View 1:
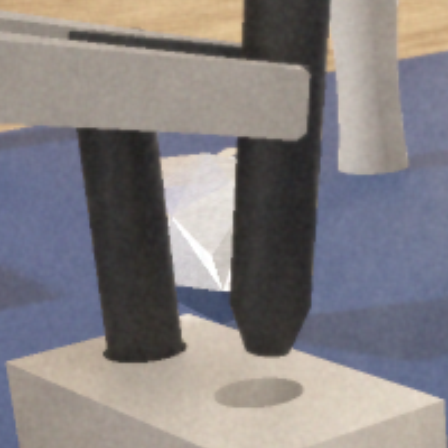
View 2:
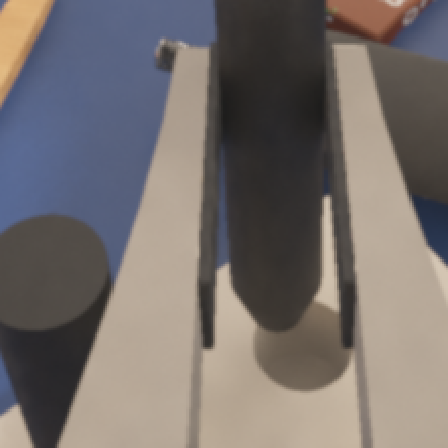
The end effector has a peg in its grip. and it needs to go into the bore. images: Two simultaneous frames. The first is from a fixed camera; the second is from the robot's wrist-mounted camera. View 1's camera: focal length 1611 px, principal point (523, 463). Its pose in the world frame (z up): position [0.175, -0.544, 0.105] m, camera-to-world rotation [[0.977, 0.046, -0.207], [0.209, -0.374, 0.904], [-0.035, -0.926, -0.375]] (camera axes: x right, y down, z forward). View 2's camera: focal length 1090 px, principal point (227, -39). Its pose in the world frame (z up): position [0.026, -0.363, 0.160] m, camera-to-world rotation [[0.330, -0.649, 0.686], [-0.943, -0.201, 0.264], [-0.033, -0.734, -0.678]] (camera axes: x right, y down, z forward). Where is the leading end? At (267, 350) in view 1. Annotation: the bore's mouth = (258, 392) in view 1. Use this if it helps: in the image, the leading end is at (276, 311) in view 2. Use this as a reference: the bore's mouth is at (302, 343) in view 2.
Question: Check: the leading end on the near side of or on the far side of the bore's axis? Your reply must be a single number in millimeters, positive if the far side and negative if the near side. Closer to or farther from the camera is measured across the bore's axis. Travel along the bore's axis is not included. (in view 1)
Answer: 3.1

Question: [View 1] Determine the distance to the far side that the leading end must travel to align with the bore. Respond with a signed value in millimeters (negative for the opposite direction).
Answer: -3.1

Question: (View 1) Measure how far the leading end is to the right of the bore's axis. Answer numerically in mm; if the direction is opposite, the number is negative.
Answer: 1.8

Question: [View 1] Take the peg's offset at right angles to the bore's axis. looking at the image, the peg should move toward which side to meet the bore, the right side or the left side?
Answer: the left side

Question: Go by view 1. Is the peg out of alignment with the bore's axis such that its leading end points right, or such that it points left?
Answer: Left

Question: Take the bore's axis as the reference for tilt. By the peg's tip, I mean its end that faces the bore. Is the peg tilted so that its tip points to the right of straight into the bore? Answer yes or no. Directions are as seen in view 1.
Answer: no
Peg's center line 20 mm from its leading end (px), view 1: (275, 209)
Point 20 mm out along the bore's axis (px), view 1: (244, 252)
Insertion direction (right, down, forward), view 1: [0.04, 0.93, 0.38]
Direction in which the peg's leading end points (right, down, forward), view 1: [-0.11, 0.93, 0.35]
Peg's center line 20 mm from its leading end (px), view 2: (274, 198)
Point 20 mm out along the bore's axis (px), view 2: (305, 256)
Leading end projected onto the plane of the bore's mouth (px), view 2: (277, 332)
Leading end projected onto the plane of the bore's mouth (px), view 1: (270, 384)

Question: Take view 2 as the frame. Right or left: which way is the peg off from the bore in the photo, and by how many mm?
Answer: Left, 3.3 mm
